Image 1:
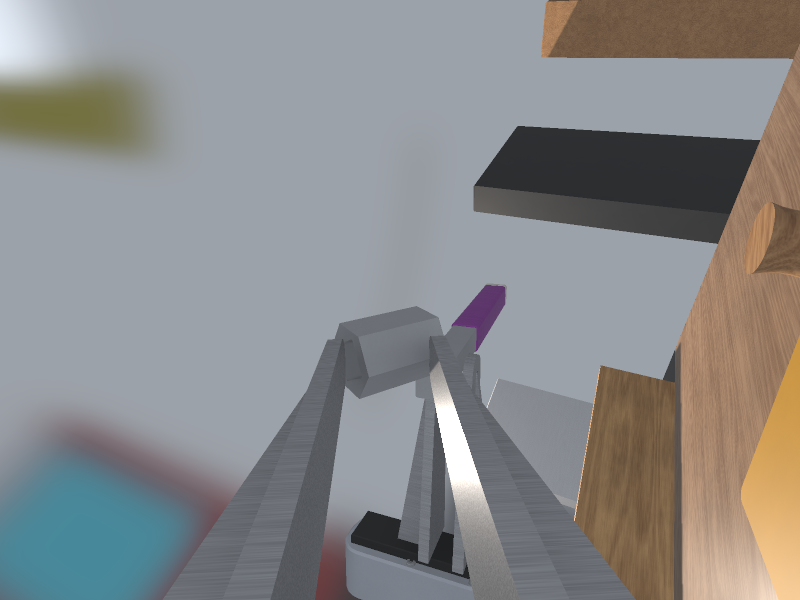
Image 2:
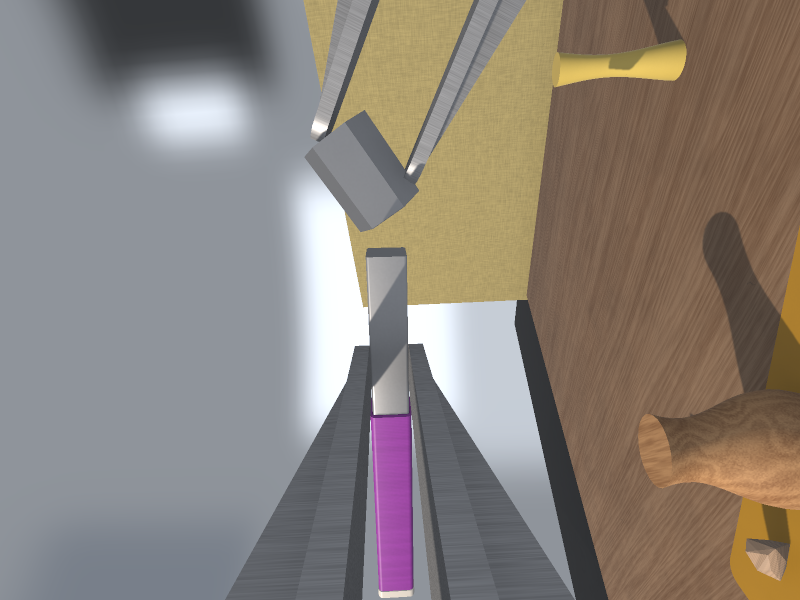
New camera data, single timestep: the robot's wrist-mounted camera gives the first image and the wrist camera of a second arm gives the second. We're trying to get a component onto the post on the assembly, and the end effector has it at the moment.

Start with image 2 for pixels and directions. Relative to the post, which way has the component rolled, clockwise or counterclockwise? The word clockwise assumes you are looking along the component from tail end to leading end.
counterclockwise
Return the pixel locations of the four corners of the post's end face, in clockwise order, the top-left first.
(366, 248), (405, 247), (407, 256), (365, 257)
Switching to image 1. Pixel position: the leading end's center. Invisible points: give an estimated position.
(426, 339)
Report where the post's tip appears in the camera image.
(429, 385)
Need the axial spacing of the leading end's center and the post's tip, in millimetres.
9.1
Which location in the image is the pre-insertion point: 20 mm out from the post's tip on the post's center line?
(412, 409)
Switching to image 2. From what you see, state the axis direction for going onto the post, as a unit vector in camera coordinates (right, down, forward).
[0.01, 0.94, 0.34]
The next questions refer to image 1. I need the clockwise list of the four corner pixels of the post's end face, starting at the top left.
(415, 369), (445, 373), (444, 402), (415, 397)
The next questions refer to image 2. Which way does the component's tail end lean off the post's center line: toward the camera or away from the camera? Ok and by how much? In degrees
0°
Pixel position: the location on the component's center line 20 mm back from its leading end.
(356, 164)
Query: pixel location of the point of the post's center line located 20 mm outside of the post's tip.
(384, 187)
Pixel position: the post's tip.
(386, 252)
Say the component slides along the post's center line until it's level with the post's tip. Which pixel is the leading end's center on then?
(390, 236)
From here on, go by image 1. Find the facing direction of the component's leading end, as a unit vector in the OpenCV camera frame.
[0.82, -0.18, 0.54]
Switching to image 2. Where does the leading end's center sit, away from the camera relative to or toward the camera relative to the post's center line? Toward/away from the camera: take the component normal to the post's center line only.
away
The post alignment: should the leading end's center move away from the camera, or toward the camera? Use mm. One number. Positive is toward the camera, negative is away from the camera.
23.9
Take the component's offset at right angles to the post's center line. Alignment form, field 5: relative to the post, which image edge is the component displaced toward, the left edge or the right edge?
Right edge
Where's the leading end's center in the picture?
(389, 212)
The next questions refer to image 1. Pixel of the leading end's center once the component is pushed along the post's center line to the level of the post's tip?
(434, 331)
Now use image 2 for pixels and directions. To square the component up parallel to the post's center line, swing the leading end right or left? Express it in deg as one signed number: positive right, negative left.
-34
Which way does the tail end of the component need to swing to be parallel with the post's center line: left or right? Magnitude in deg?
34° right
